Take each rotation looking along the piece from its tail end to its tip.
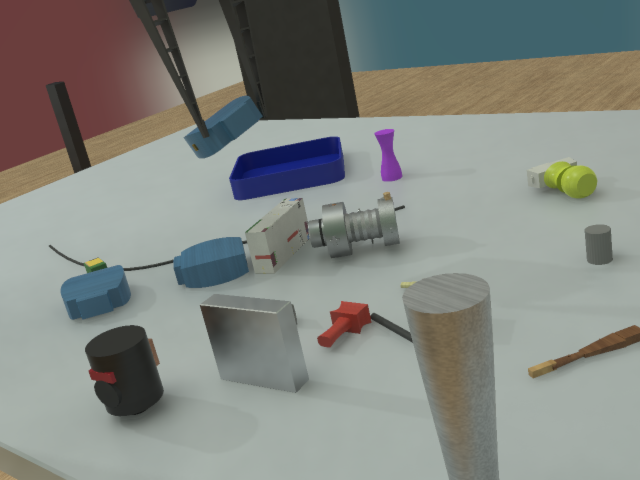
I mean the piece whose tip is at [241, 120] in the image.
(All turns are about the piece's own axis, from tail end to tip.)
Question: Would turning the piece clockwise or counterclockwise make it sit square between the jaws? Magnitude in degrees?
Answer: 17° counterclockwise
